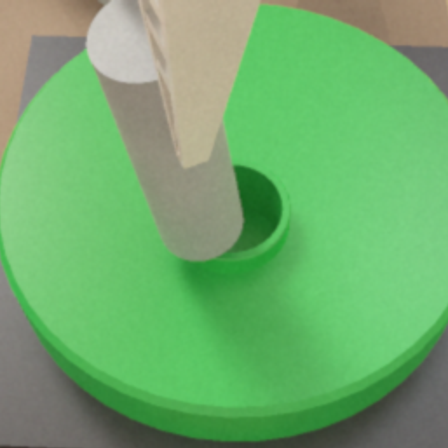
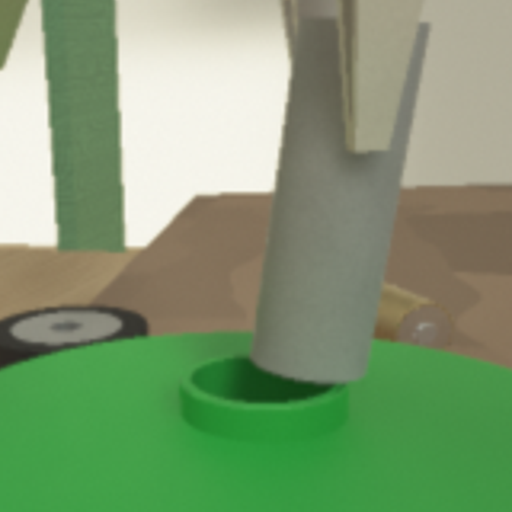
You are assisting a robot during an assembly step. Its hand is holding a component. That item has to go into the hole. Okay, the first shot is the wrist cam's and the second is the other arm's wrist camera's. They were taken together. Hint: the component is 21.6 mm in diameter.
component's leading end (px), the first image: [200, 223]
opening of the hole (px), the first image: [230, 207]
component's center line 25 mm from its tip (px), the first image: [182, 162]
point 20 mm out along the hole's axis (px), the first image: [230, 156]
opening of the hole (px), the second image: [262, 377]
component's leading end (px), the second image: [307, 362]
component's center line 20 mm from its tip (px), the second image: [323, 261]
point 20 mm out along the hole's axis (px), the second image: [262, 276]
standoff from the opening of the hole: 1.6 mm
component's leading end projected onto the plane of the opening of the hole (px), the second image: [307, 370]
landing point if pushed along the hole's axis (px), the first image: [200, 226]

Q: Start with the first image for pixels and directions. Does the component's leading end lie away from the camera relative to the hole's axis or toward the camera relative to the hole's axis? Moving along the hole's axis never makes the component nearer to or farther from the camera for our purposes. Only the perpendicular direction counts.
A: toward

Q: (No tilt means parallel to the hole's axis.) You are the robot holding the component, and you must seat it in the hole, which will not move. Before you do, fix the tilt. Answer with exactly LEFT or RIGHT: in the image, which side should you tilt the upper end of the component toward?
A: RIGHT

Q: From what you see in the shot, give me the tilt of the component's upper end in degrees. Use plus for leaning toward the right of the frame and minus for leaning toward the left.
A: -7°

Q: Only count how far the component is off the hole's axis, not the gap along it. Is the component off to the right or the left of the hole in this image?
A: The left

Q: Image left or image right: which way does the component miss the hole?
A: Image left

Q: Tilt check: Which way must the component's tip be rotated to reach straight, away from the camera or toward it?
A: The tip must be rotated 2° toward the camera.

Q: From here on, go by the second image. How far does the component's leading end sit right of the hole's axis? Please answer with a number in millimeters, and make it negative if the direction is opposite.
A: 8.2
